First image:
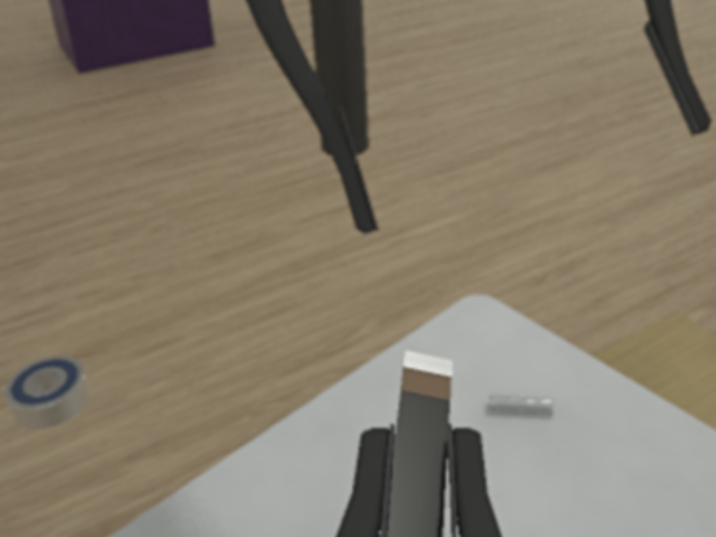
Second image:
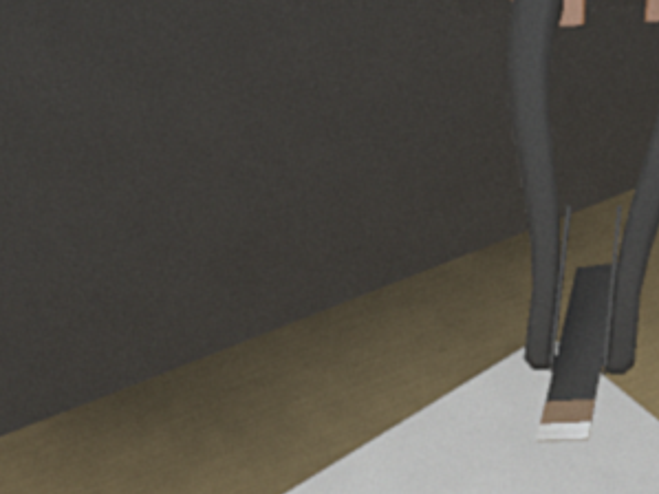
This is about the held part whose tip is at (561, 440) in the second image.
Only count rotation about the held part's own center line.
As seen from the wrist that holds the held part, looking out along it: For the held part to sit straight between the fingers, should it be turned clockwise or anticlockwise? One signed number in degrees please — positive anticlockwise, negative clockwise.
13
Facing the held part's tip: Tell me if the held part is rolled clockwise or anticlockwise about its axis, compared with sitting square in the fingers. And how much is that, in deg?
Anticlockwise, 13°
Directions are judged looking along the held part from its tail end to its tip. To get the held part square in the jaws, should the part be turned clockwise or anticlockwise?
Anticlockwise
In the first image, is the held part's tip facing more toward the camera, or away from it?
Away
